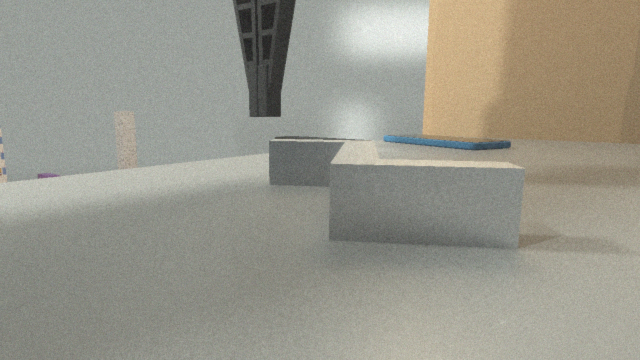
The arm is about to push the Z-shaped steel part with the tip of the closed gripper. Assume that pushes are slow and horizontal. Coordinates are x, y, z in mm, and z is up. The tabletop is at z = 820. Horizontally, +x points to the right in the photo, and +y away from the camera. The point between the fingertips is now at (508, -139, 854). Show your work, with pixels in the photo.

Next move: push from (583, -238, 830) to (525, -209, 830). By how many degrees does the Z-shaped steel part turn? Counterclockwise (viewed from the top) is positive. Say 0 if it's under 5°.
Center of mass: (357, 176)
Path: (445, 192) to (283, 177)
Looking along the push, its line passes 12 mm left of the center of mass.
Pushing on the left turns it clockwise.
Answer: -40
